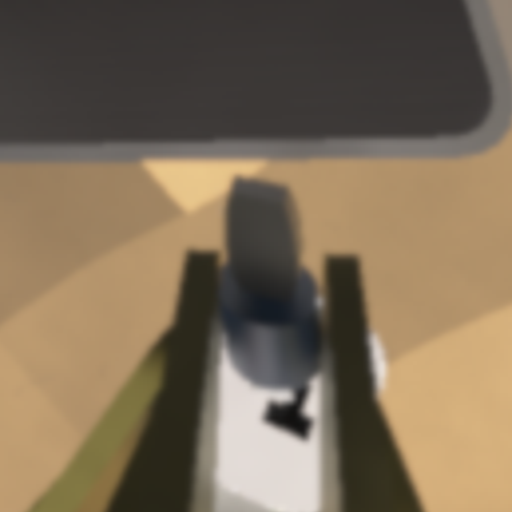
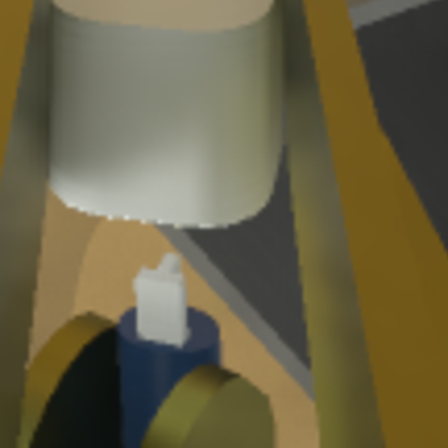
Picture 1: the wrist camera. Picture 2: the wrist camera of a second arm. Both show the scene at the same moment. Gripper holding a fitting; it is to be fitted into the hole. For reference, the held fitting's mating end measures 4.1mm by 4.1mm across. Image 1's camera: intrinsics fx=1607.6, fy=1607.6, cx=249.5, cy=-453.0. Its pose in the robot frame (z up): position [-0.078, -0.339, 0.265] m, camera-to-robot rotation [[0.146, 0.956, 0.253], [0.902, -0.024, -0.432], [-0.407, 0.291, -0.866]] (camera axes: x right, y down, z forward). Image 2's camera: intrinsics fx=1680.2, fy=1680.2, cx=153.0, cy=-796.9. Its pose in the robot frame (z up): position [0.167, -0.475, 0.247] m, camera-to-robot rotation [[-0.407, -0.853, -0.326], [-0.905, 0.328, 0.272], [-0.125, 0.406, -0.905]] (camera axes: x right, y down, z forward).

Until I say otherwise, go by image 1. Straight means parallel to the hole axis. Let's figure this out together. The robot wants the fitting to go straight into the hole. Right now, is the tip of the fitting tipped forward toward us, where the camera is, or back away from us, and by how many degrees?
Forward toward us, 2 degrees.
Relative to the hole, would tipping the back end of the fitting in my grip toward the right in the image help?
Yes
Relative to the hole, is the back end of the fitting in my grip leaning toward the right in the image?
No
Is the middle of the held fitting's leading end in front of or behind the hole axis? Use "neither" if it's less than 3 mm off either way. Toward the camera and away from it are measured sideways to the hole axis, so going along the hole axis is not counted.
neither
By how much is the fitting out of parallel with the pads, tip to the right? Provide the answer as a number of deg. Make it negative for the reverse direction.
+2
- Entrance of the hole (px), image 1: (293, 406)
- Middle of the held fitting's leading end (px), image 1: (275, 374)
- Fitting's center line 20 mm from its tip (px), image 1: (268, 292)
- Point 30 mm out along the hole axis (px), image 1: (298, 301)
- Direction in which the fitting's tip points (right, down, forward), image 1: [0.04, 0.72, 0.69]
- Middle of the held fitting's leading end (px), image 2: (165, 267)
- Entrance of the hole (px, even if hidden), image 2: (145, 159)
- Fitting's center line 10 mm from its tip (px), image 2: (171, 381)
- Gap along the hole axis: 8.9 mm
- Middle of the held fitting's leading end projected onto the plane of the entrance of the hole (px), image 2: (165, 164)
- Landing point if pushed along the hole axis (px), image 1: (274, 402)
